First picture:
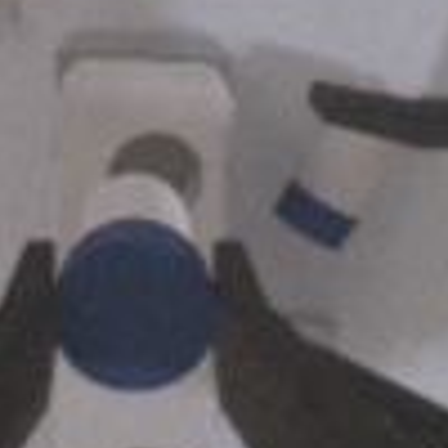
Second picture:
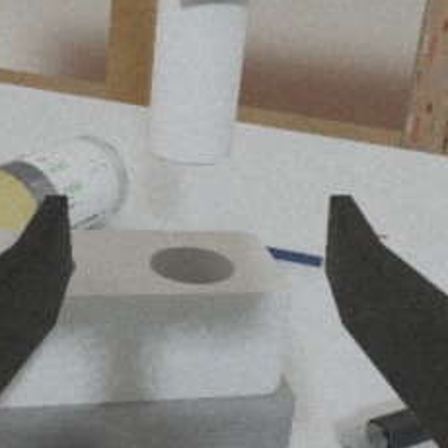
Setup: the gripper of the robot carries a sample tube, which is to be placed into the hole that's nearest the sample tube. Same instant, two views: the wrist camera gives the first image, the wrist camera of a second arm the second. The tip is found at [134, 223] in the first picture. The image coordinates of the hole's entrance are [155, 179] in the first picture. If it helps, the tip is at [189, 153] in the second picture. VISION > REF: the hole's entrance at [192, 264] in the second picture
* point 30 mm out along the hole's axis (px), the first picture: [158, 209]
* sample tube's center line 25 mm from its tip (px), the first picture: [134, 256]
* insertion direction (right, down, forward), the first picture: [0.00, -0.28, 0.96]
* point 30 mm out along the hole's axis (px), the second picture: [202, 167]
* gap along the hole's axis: 32 mm
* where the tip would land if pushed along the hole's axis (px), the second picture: [179, 256]
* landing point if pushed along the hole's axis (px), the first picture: [134, 189]
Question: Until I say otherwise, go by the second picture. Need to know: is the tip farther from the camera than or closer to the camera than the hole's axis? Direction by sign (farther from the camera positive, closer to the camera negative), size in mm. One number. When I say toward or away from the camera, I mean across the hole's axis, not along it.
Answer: 5
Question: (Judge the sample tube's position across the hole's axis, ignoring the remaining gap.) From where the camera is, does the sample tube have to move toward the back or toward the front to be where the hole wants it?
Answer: front
